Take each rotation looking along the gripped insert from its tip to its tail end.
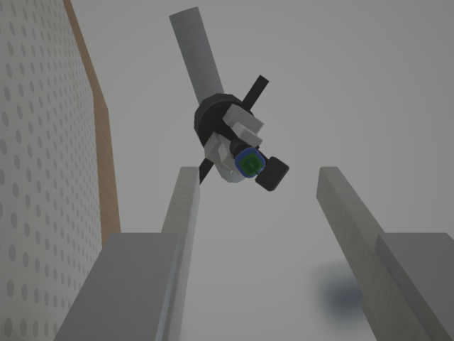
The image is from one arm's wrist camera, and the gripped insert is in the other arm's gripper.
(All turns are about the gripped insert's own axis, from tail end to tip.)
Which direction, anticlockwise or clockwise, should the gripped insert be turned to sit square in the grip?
Anticlockwise
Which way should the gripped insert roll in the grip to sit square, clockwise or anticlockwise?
Anticlockwise
